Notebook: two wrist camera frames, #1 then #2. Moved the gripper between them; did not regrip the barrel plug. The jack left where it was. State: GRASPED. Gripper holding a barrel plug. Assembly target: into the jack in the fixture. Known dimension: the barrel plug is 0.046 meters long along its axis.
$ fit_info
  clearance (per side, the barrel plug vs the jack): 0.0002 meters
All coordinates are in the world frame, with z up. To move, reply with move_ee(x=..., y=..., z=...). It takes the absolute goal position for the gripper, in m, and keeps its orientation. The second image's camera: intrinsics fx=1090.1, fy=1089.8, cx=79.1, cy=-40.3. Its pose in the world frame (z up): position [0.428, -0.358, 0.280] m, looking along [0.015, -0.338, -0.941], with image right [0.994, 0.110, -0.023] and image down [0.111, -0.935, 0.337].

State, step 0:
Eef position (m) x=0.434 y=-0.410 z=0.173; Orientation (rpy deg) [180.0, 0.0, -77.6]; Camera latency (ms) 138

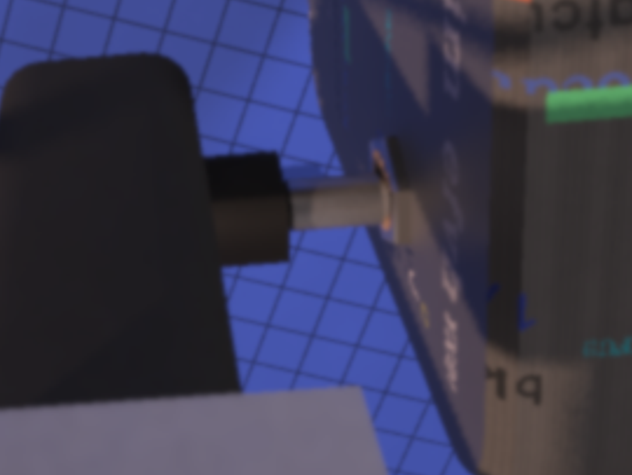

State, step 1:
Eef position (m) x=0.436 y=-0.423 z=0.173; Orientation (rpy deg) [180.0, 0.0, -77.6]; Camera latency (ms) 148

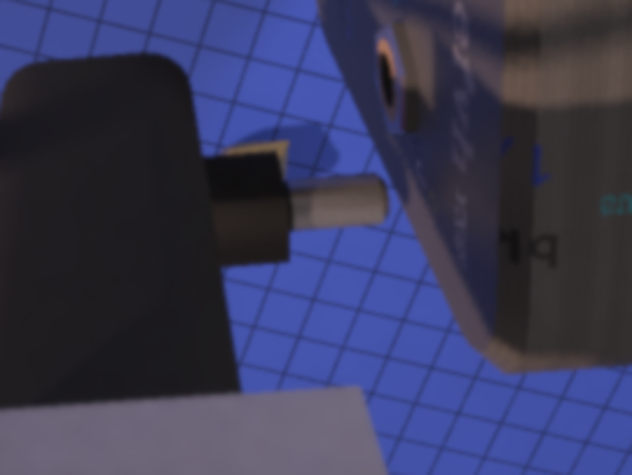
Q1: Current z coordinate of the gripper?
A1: 0.173

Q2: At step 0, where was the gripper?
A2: x=0.434 y=-0.410 z=0.173
